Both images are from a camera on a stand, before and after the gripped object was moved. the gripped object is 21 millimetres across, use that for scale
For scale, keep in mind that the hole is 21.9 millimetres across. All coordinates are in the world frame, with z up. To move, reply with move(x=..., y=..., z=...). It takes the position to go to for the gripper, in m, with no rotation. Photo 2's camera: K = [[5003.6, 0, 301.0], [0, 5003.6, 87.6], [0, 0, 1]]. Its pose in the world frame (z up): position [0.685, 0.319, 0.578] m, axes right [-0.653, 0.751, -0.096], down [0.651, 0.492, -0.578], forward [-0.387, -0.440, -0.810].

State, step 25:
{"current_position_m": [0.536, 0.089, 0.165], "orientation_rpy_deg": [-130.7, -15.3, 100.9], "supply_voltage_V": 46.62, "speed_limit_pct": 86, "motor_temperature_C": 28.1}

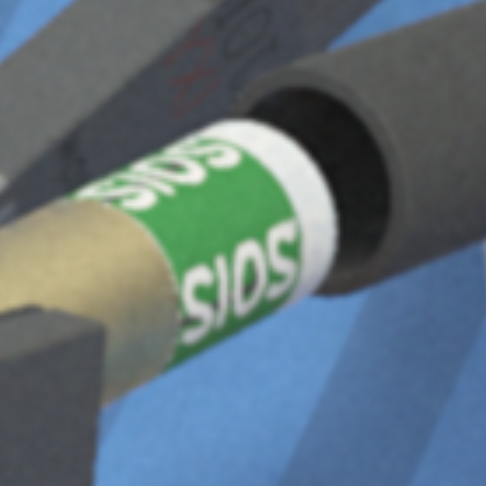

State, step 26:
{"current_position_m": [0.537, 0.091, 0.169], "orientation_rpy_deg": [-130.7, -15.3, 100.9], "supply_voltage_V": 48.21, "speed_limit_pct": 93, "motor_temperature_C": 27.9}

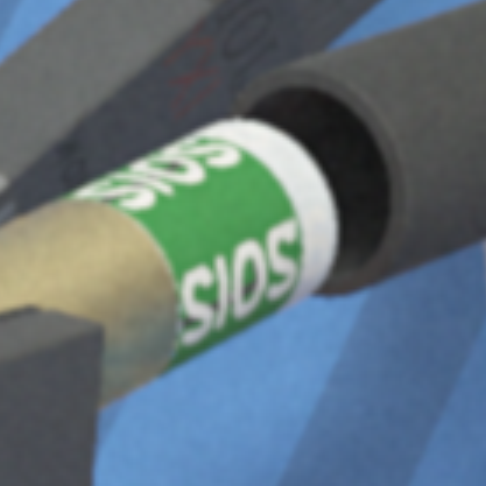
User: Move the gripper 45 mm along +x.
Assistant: move(x=0.582, y=0.091, z=0.169)
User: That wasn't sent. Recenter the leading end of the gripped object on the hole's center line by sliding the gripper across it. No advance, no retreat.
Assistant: move(x=0.537, y=0.089, z=0.168)
